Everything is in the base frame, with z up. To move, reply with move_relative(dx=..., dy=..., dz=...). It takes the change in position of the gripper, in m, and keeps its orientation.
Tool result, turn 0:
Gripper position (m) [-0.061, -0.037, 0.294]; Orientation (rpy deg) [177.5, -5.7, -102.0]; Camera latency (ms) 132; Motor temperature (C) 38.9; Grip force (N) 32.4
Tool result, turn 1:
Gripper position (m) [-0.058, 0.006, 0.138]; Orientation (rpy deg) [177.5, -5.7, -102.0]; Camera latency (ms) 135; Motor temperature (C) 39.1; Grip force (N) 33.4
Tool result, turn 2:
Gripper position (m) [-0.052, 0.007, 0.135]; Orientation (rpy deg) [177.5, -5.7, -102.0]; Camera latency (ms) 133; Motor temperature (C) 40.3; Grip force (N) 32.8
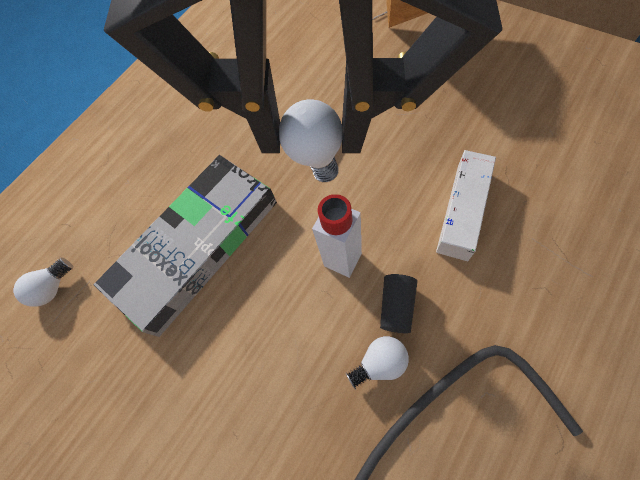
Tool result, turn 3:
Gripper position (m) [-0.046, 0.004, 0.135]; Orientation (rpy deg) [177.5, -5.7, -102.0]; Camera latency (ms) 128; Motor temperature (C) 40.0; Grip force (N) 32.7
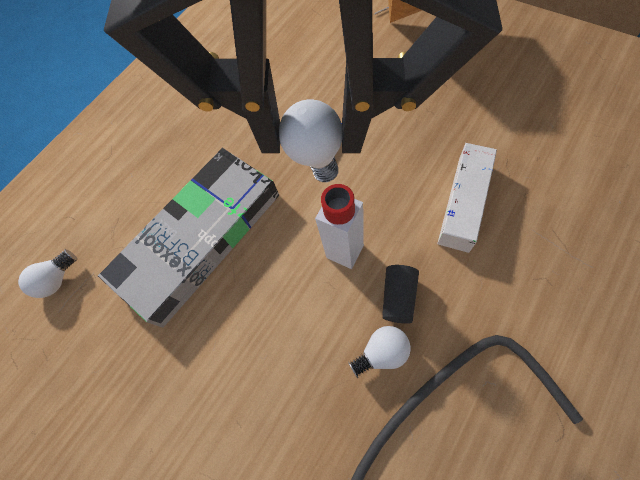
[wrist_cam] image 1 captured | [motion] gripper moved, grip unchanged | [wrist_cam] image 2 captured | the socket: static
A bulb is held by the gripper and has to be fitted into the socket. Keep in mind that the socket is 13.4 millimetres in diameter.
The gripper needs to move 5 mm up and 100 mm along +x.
move_relative(dx=0.100, dy=0.000, dz=0.005)
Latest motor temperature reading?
40.0 C
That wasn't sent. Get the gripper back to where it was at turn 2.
move_relative(dx=-0.006, dy=0.003, dz=0.000)
